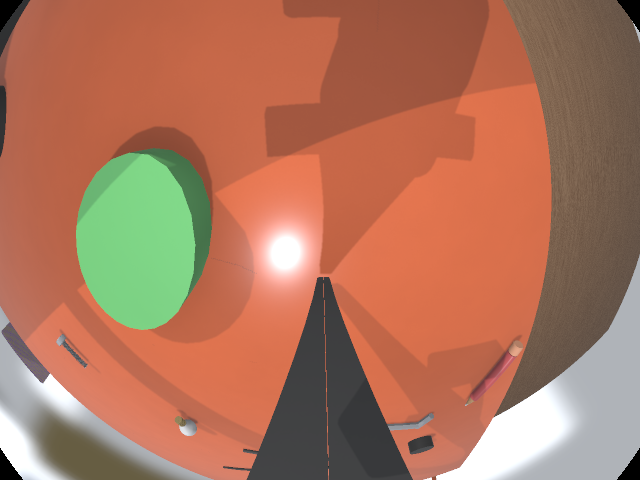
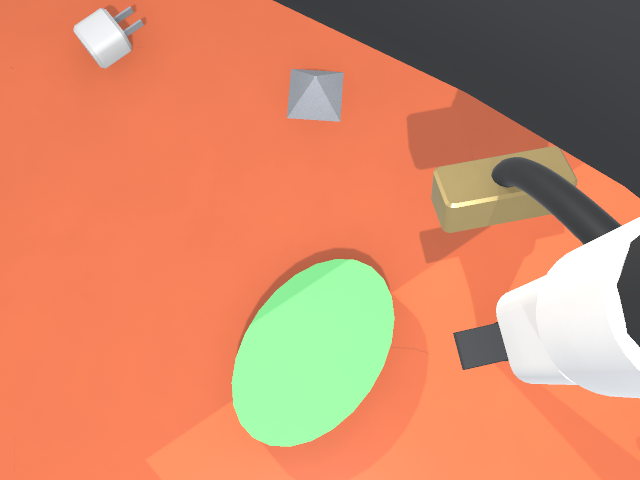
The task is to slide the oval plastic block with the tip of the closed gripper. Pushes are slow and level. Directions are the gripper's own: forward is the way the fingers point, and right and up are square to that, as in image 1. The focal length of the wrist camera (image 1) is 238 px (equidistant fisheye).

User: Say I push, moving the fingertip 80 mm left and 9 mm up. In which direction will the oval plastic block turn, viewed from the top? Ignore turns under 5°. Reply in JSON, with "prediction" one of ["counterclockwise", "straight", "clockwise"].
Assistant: {"prediction": "straight"}
